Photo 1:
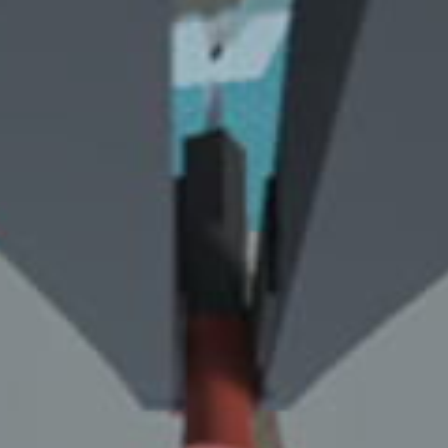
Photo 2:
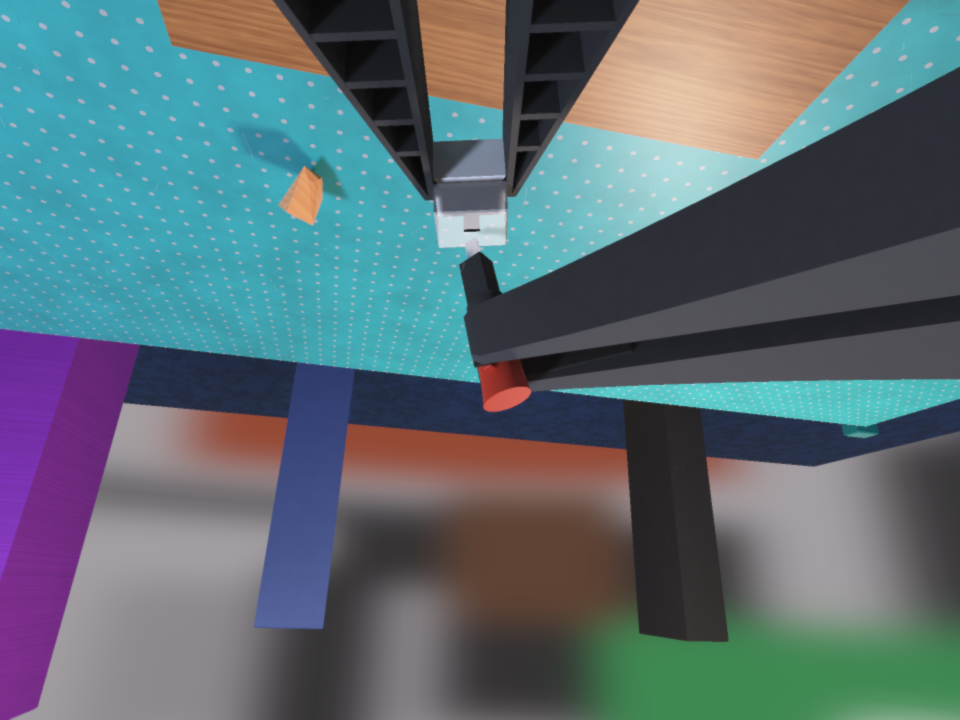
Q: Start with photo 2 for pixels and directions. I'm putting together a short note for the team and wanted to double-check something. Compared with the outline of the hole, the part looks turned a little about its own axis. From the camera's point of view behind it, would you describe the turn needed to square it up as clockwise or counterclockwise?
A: Clockwise
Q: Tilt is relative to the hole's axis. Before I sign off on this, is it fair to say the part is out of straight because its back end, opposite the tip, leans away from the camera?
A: No
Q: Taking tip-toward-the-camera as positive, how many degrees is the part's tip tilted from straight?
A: -11.4 degrees
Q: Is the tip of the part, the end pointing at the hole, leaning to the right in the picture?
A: No
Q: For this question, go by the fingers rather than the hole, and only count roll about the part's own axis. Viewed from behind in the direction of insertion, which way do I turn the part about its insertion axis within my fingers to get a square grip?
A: Clockwise
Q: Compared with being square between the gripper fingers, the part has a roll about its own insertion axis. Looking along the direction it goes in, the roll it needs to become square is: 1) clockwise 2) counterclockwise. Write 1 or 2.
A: 1
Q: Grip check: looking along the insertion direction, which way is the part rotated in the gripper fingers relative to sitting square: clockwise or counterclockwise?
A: Counterclockwise
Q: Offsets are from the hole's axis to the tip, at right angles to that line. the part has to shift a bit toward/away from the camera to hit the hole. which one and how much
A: away, 1.0 mm
